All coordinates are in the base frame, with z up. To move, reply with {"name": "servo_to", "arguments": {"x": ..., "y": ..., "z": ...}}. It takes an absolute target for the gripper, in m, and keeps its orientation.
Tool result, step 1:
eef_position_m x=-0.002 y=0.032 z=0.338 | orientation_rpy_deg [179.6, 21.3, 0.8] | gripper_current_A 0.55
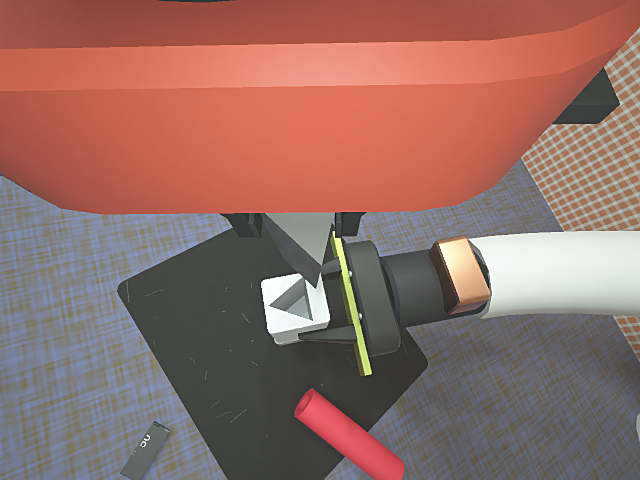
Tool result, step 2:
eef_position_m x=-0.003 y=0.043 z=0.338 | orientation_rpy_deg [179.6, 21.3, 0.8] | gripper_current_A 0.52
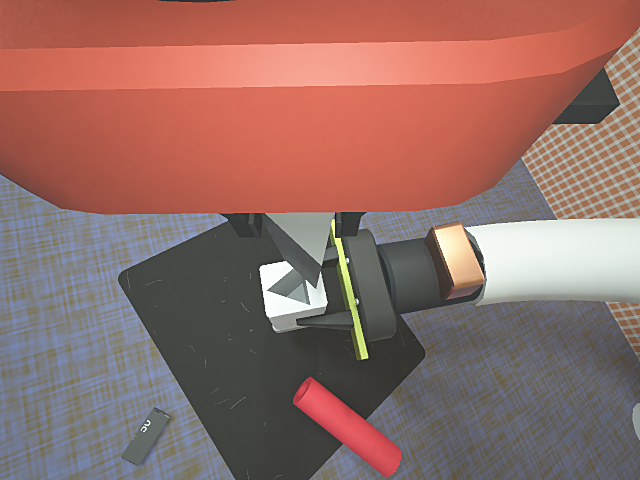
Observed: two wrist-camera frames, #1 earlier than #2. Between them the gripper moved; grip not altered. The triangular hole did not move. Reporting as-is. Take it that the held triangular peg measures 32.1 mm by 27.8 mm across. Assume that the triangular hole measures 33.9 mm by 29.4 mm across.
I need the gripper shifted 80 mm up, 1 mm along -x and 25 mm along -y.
{"name": "servo_to", "arguments": {"x": -0.004, "y": 0.018, "z": 0.418}}
